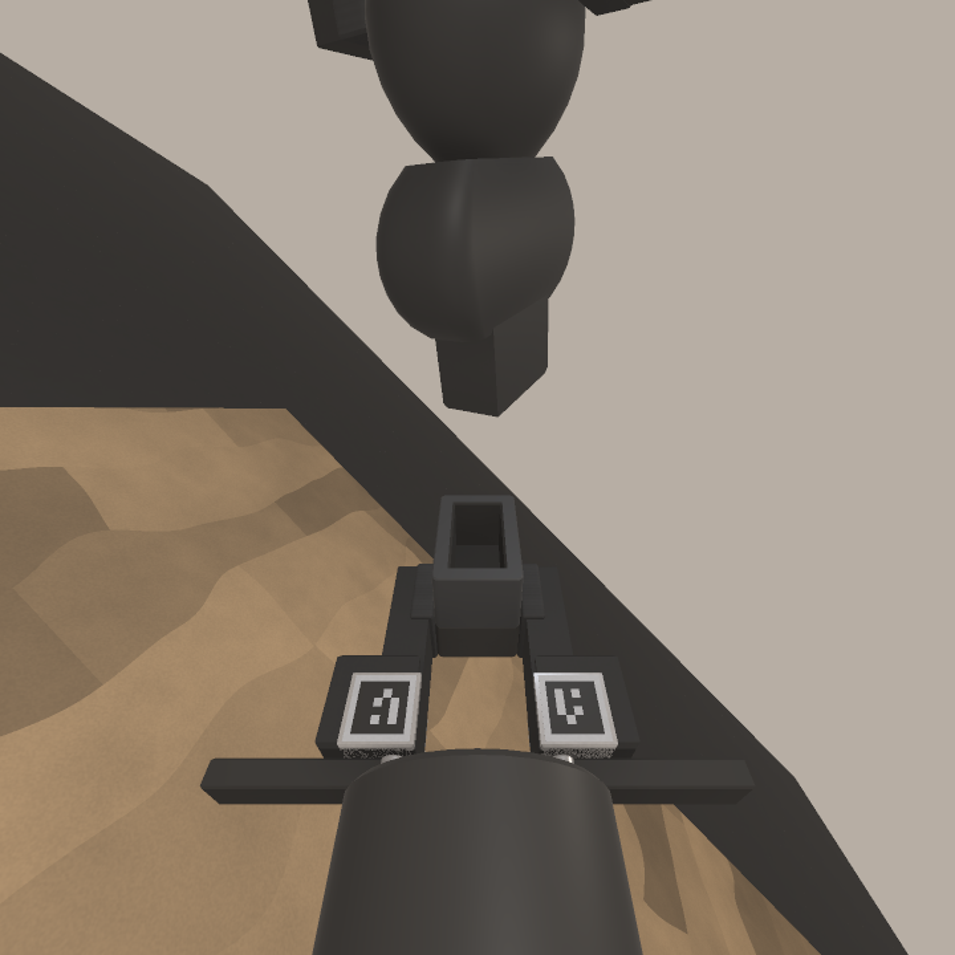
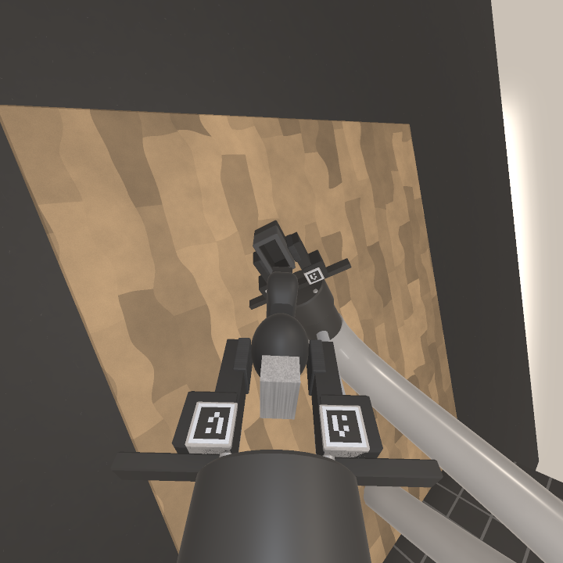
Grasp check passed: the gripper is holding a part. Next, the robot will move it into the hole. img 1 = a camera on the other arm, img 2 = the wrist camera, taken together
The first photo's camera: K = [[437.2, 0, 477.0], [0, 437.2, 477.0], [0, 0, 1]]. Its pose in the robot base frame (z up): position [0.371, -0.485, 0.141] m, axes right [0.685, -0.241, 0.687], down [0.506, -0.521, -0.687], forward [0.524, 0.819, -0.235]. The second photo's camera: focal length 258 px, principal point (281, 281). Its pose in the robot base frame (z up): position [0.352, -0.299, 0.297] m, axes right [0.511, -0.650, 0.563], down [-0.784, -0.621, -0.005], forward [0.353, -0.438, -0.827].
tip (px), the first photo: (499, 389)
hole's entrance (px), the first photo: (477, 531)
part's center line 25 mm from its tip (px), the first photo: (493, 282)
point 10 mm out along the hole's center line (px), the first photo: (477, 505)
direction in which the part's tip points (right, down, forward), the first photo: [0.07, 0.82, 0.56]
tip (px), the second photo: (281, 281)
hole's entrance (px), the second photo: (274, 257)
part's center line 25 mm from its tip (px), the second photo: (281, 304)
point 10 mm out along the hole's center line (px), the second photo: (274, 262)
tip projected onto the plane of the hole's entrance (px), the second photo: (279, 254)
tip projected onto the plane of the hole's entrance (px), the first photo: (495, 530)
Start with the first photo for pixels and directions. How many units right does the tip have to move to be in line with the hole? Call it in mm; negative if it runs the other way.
-5.4
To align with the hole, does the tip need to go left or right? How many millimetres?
5.4 mm left
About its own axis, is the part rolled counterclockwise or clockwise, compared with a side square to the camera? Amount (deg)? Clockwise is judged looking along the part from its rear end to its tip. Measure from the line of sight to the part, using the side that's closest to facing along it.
28 degrees clockwise
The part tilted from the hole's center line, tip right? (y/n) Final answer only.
yes
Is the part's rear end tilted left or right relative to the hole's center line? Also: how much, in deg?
4 degrees left
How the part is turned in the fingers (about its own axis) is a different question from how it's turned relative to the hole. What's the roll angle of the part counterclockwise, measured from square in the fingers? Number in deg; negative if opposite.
-2
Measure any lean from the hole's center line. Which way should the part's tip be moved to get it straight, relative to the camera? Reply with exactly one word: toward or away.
toward
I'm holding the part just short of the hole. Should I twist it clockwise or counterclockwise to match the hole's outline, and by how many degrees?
Counterclockwise, 29 degrees.
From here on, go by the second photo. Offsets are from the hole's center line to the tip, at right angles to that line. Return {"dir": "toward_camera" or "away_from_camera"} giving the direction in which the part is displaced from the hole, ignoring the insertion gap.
{"dir": "toward_camera"}
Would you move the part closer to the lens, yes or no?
No
